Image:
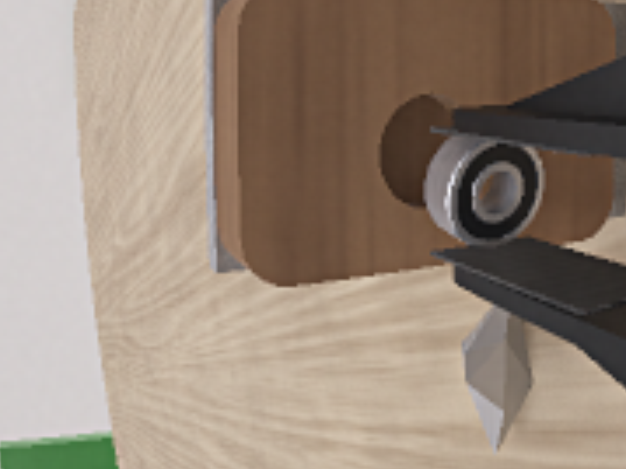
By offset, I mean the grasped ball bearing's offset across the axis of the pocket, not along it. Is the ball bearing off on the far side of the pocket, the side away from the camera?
Yes
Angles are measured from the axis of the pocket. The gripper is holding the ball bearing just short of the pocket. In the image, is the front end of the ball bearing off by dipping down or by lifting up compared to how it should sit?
up
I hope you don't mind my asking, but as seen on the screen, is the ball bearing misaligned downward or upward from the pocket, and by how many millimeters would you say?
Downward, 3.1 mm
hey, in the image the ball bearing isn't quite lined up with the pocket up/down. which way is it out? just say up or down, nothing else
down
